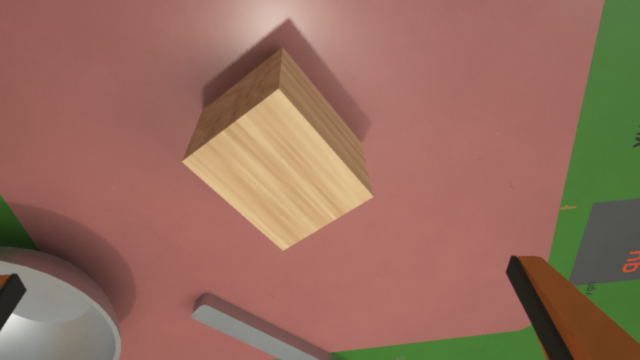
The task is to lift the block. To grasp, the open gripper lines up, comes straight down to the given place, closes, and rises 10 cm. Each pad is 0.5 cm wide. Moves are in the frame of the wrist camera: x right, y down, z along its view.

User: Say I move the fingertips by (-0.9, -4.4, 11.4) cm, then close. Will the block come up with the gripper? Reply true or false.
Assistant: true

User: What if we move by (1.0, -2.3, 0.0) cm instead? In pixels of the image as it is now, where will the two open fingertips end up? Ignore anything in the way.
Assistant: (67, 175) and (551, 160)

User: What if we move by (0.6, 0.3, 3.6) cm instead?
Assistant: (122, 263) and (476, 250)

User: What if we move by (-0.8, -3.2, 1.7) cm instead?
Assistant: (33, 139) and (448, 127)

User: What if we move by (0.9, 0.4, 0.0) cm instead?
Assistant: (65, 301) and (549, 283)

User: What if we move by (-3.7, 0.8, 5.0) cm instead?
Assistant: (12, 269) and (335, 257)
